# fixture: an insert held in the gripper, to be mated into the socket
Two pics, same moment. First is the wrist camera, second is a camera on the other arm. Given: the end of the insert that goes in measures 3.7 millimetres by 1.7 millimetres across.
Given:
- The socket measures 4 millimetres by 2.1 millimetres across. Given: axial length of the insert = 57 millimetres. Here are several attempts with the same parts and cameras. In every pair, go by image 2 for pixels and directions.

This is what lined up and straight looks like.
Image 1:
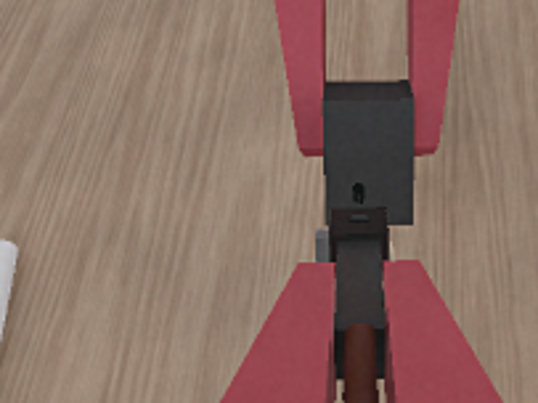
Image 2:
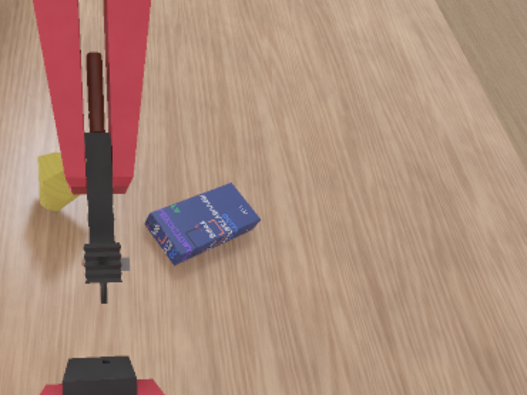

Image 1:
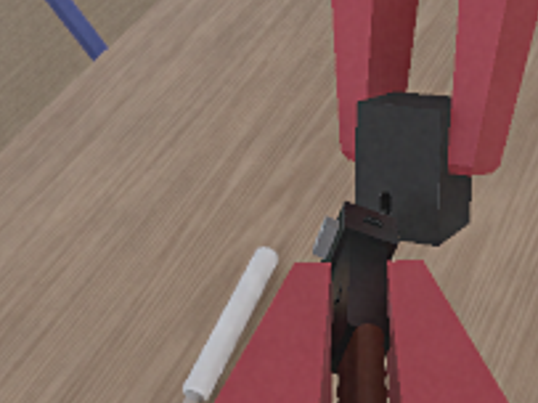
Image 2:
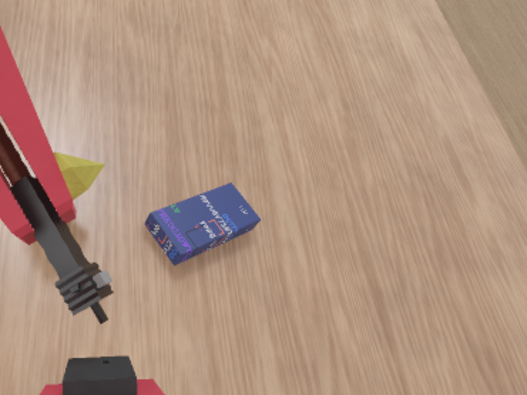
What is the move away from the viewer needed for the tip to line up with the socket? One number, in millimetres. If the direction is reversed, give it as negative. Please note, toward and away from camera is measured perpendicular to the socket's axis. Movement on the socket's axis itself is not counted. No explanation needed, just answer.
-1
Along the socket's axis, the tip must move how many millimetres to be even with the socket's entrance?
10 mm

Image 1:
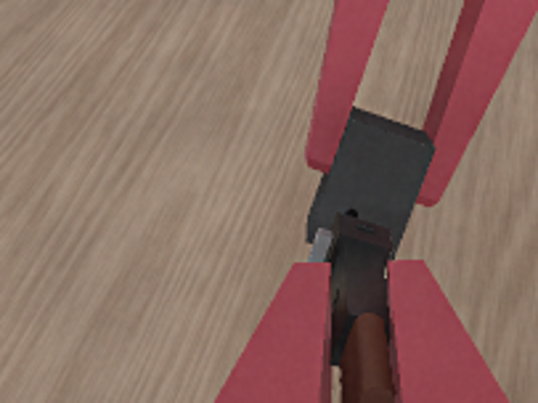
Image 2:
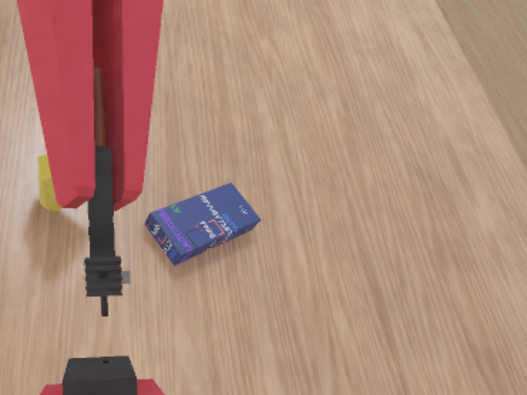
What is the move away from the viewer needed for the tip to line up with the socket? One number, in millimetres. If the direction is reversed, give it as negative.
0
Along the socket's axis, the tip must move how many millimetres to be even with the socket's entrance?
12 mm
